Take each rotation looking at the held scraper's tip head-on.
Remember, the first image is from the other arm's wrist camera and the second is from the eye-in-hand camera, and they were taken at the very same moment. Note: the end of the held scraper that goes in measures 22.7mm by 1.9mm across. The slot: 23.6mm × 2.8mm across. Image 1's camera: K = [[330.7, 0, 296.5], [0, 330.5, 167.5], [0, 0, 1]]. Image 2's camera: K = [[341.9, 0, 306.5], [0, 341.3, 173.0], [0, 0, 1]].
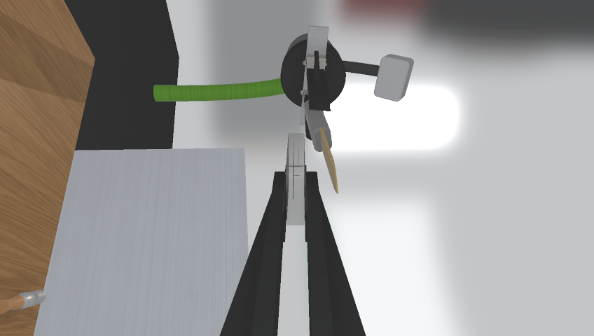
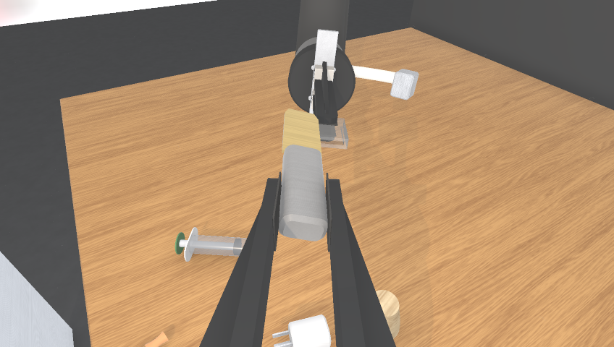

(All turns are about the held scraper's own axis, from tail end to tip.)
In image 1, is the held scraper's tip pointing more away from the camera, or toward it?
toward

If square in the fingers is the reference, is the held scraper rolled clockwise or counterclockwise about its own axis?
counterclockwise

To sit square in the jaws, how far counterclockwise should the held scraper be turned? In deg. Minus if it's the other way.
-14
